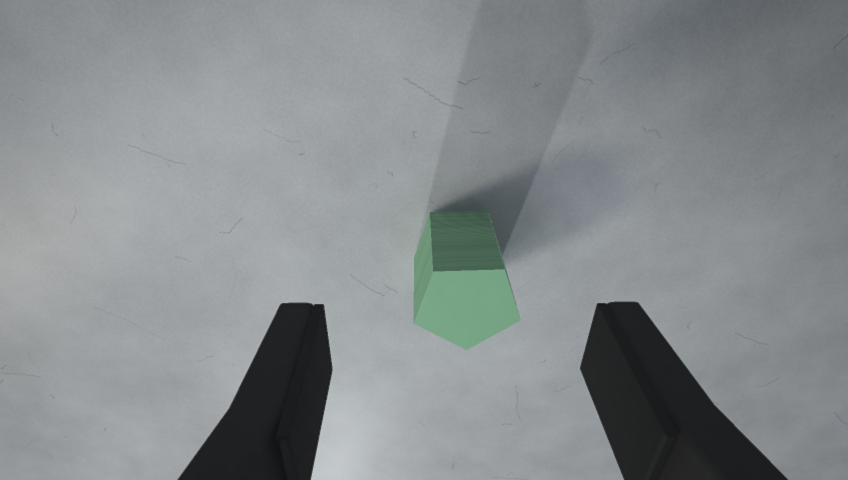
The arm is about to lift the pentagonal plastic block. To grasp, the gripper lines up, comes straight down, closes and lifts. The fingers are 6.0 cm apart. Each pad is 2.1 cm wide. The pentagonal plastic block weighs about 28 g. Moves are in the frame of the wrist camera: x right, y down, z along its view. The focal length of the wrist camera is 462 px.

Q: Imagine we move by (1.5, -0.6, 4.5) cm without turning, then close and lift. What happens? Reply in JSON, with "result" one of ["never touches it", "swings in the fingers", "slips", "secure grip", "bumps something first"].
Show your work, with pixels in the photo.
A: Open fingertips: (401, 289) and (583, 288)
Their height above the table: 3.1 cm
Way in: clear.
The fingers overlap it by 0.7 cm from their tips.
Width at the pads: 3.4 cm
Once gripped, the pads press on it head-on.
Weight: about 28 g
Center of mass: (462, 273), 0.2 cm horizontally from the middle of where it's gripped
The pads can hold that.
Answer: {"result": "secure grip"}

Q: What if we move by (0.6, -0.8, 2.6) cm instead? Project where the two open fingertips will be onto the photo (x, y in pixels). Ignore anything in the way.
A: (368, 292) and (576, 291)

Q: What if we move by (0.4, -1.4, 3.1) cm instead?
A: (363, 269) and (564, 268)

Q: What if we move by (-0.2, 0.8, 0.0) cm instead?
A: (322, 373) and (580, 371)
